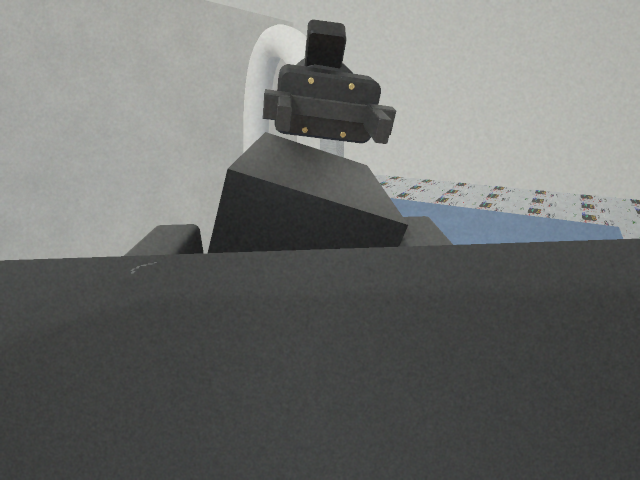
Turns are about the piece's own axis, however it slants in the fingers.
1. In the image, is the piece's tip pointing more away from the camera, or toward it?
away
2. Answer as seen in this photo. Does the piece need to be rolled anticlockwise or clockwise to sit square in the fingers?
anticlockwise
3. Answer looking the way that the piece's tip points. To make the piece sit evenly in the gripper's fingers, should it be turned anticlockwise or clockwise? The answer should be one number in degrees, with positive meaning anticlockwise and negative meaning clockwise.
20
